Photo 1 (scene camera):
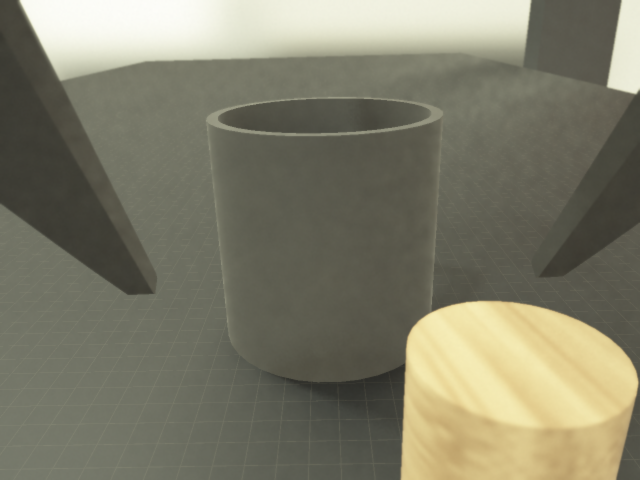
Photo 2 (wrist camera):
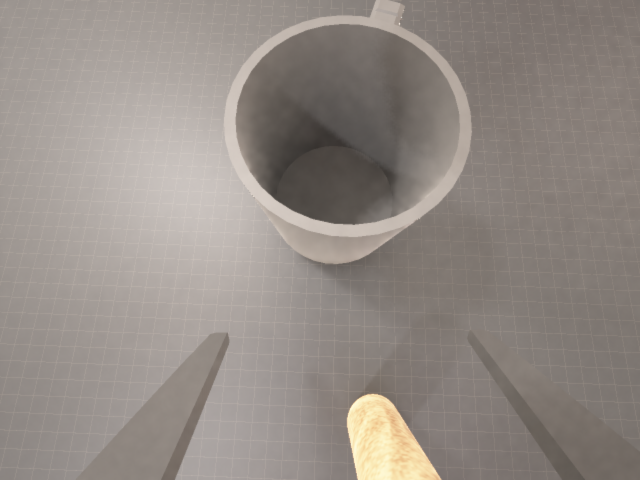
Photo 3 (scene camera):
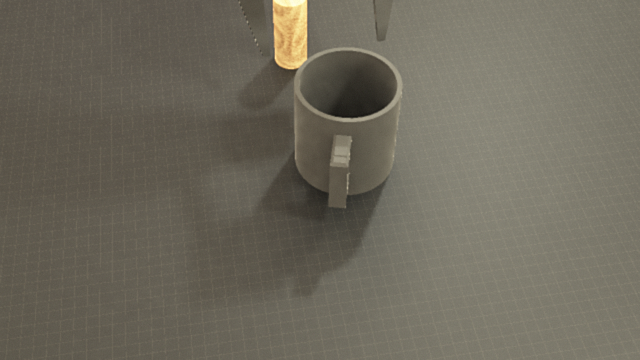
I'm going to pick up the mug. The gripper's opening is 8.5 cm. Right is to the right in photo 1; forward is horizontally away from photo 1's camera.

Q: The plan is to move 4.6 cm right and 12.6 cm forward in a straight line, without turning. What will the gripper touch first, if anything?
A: The mug
